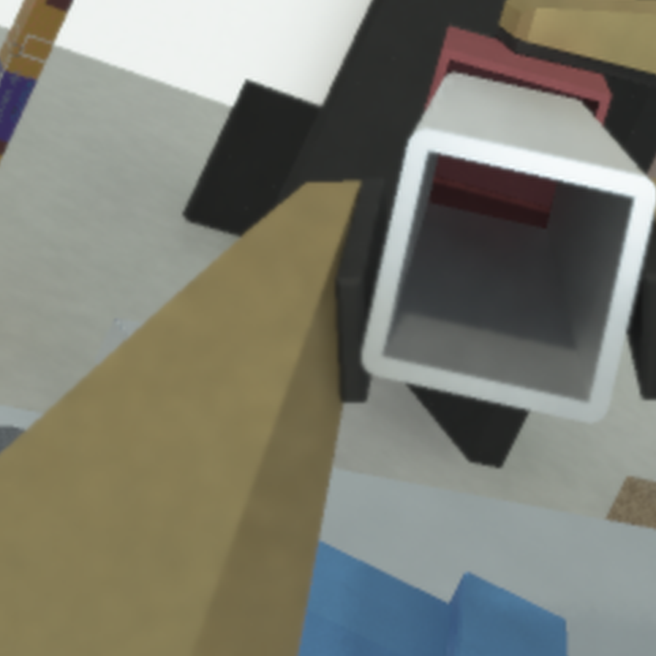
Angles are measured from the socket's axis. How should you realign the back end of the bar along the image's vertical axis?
Tilt it down

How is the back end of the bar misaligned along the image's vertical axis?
Tilted up

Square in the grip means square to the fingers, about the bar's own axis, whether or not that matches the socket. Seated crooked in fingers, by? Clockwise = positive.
+13°

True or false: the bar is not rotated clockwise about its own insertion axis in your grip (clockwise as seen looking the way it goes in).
False

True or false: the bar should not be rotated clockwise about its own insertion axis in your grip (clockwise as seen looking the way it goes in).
True

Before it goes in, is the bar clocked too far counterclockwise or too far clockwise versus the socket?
counterclockwise

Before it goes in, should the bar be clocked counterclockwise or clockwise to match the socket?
clockwise
